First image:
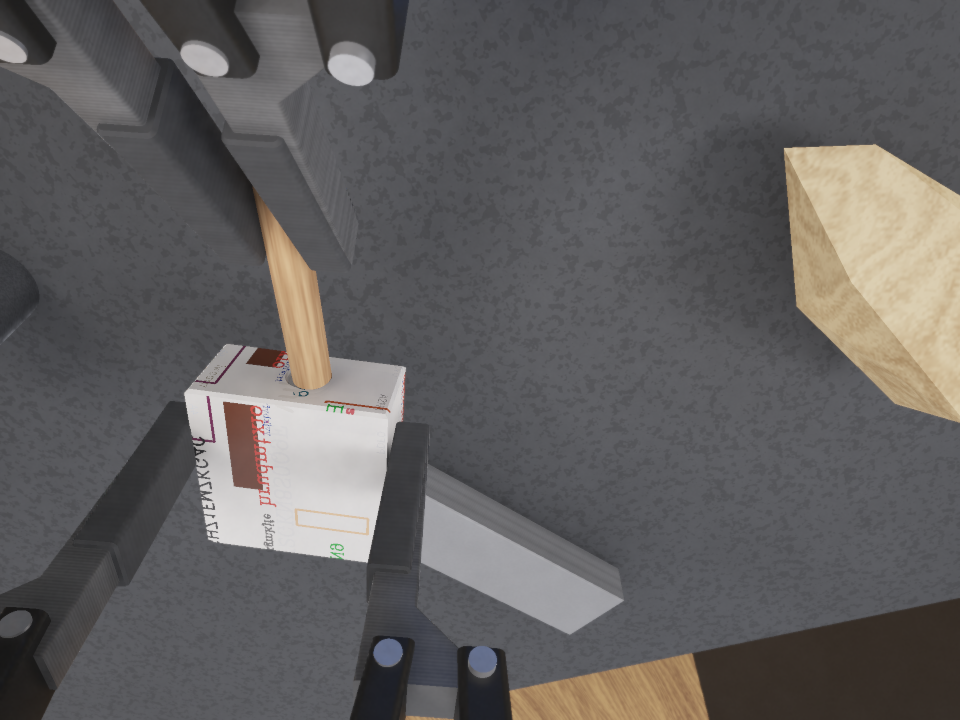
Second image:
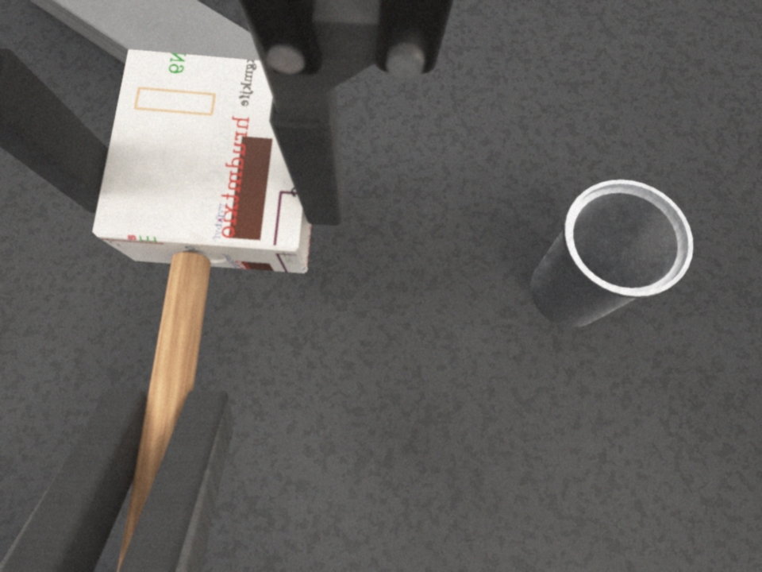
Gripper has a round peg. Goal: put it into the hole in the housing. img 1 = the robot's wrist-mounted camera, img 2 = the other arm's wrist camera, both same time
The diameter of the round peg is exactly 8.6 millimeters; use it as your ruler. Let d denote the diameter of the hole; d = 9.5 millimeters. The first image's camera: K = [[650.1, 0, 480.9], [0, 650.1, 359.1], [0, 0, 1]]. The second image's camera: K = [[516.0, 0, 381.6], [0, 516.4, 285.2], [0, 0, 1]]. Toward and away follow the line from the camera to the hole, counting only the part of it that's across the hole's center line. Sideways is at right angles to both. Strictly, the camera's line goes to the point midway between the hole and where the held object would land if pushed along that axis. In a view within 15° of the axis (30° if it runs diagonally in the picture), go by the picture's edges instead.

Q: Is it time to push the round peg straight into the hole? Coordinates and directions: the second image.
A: No. Tilt the round peg's back end 10.0° further from the camera, pivoting on its tip. Move the round peg 2.5 mm to the right and 2.0 mm further from the camera. Then slide it straight in.
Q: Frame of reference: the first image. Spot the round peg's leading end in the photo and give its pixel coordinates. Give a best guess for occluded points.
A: x=312, y=378
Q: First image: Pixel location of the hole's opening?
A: x=308, y=375
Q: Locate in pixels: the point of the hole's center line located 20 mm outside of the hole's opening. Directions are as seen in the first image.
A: x=305, y=297
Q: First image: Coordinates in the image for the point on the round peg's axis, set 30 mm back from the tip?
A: x=291, y=264
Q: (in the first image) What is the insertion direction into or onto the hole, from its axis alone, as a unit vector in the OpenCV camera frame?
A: [-0.10, 0.85, 0.52]
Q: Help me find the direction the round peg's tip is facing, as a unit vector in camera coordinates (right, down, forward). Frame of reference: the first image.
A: [-0.03, 0.76, 0.65]
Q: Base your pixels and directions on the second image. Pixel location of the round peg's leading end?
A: x=192, y=258
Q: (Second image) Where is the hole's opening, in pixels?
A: x=203, y=256
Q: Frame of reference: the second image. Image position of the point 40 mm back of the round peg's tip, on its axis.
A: x=164, y=436
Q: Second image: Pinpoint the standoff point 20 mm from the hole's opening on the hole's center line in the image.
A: x=191, y=340
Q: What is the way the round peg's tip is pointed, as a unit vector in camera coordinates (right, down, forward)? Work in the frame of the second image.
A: [0.00, -0.93, 0.38]
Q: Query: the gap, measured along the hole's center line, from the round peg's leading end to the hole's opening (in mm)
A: 1.4 mm
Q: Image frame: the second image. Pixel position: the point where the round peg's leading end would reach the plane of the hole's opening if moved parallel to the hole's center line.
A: x=192, y=253
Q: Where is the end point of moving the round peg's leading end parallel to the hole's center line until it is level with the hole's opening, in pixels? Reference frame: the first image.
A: x=312, y=383
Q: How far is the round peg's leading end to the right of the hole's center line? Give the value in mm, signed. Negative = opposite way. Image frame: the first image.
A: +0.8
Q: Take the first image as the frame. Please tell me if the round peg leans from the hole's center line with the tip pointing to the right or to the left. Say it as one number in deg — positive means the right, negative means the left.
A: +5.8
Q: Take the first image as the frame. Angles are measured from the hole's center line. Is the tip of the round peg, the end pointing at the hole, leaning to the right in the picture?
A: Yes
